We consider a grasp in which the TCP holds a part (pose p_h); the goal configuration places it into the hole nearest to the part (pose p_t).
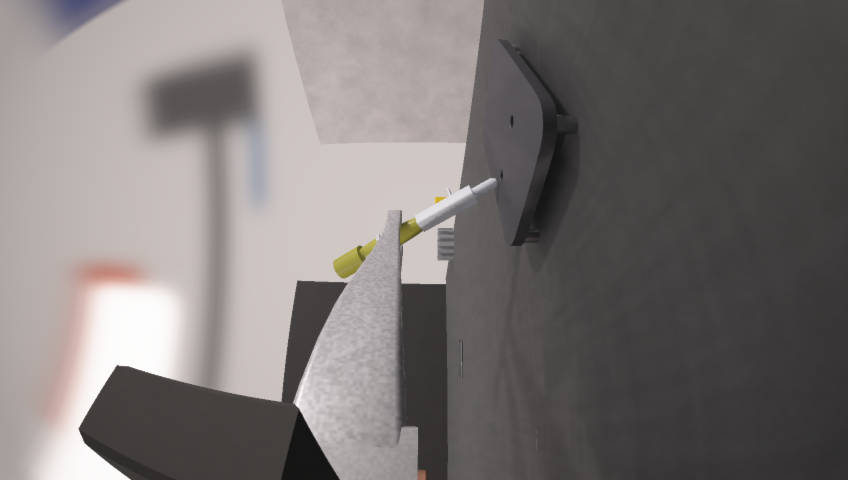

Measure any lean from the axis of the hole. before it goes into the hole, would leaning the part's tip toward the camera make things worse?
yes
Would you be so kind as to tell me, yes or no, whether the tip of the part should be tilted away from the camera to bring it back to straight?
Yes
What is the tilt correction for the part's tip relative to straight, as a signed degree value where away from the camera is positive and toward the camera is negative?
+12°
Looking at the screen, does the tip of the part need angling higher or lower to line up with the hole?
Lower
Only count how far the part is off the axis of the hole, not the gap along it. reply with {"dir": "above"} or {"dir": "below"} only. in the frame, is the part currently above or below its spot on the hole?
{"dir": "below"}
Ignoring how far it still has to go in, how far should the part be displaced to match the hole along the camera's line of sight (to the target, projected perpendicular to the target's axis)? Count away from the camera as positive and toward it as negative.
-5 mm
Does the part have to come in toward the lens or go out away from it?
in
